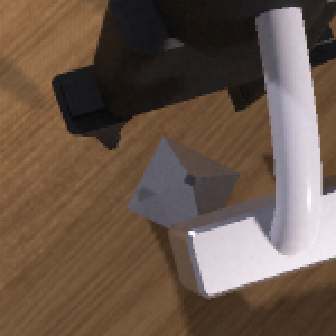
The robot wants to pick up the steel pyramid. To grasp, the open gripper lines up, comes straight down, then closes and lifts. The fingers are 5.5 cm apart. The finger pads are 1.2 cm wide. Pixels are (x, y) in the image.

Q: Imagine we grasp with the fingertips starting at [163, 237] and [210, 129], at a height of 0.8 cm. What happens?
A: It slips out of the fingers as they lift.
